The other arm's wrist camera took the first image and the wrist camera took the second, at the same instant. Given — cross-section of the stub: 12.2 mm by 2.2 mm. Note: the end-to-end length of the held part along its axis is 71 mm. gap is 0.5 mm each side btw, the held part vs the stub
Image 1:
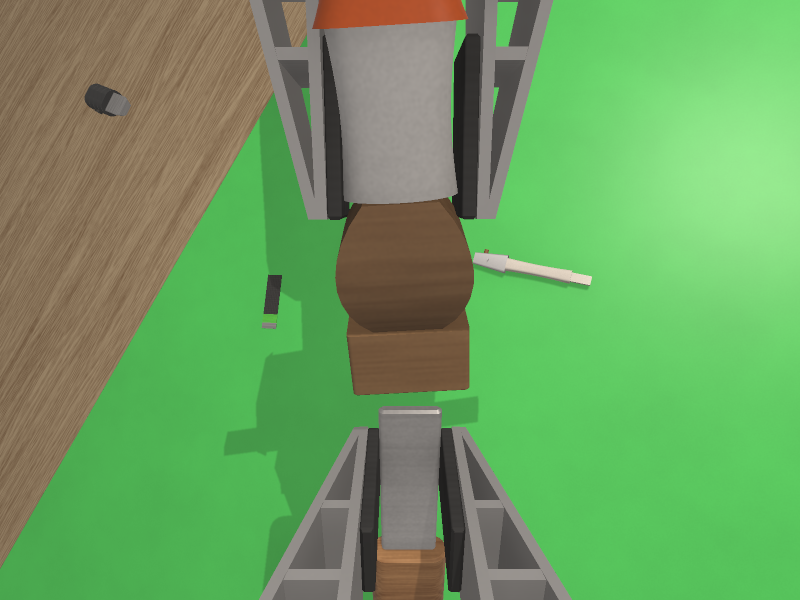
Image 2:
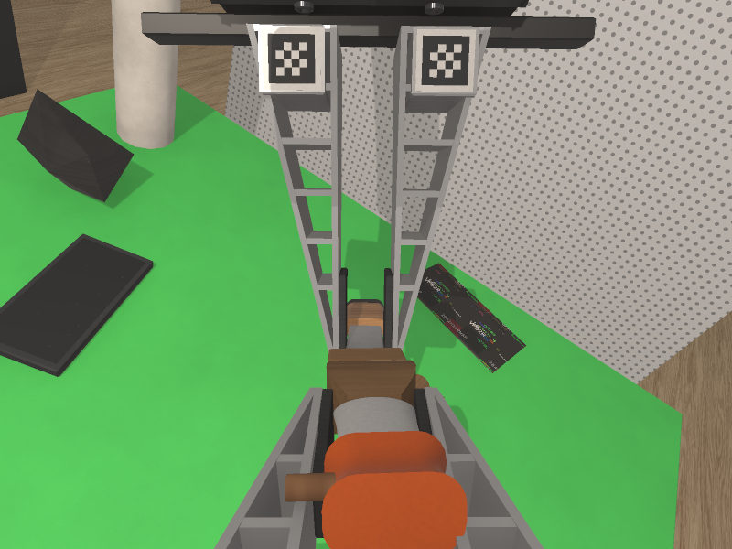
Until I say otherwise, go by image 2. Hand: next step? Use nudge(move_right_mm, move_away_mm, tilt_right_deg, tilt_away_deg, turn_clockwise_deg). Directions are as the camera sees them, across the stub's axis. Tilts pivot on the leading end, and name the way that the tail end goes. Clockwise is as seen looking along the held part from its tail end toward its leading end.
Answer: nudge(0.0, 0.0, -3, 0, 1)
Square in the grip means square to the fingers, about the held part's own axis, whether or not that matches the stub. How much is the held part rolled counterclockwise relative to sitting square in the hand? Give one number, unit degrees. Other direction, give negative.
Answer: 0
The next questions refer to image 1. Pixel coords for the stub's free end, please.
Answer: (410, 407)
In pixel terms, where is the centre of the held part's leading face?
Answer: (410, 375)
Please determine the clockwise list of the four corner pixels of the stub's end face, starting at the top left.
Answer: (381, 406), (438, 406), (438, 409), (381, 409)
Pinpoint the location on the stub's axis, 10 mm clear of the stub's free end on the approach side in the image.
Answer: (410, 364)
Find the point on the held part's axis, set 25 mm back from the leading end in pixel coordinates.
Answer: (403, 250)
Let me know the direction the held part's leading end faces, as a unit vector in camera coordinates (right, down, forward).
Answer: [0.06, 0.87, 0.48]
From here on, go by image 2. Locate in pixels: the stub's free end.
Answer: (365, 358)
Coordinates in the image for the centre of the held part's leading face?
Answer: (365, 365)
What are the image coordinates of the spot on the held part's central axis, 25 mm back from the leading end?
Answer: (371, 397)
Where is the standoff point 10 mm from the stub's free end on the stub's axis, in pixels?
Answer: (365, 368)
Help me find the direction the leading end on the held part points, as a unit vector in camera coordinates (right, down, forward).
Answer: [-0.06, -0.11, 0.99]
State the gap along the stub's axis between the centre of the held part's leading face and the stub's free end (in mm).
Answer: 7.6
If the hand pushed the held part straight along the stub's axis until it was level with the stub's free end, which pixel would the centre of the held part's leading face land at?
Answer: (365, 358)
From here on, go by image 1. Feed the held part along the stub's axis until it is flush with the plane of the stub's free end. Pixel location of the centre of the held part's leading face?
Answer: (410, 407)
